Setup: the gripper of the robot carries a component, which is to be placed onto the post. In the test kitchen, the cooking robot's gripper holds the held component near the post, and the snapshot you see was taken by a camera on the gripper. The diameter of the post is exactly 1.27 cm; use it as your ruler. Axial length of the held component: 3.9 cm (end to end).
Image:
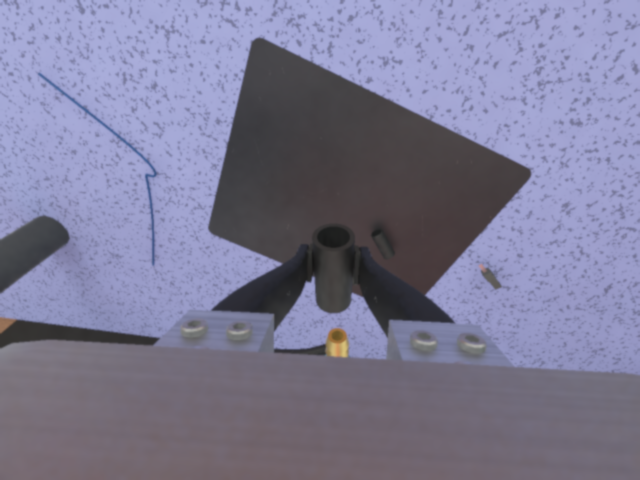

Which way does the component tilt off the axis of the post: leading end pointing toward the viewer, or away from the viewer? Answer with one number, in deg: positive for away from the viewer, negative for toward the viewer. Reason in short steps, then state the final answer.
If it were straight, the component would be seen about 43° from end-on
It's seen about 38° from end-on
Its back end leans 43 - 38 = 5° toward the viewer, so its leading end points away from the viewer
Final answer: 5
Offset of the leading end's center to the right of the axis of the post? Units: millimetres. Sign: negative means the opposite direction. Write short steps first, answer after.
Leading end at (333,299), post at (337,335)
Gap along the axis ≈ 26.2 mm
Pushed straight on, it lands at (333,334)
Its miss has a component of 3.7 px to the left
Scale that way ≈ 1.92 px/mm
Offset = 3.7 / 1.92 = 1.9 mm
Final answer: -1.9
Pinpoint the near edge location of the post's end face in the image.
(337,343)
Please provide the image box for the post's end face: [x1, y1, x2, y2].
[327, 327, 346, 343]
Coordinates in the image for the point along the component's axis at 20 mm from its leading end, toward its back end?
(333,270)
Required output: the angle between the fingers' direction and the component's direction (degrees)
62°
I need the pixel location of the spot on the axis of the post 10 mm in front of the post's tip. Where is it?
(337,323)
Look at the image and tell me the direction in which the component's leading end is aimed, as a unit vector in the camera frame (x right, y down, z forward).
[0.03, 0.75, 0.66]
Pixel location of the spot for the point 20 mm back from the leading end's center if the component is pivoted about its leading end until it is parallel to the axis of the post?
(333,267)
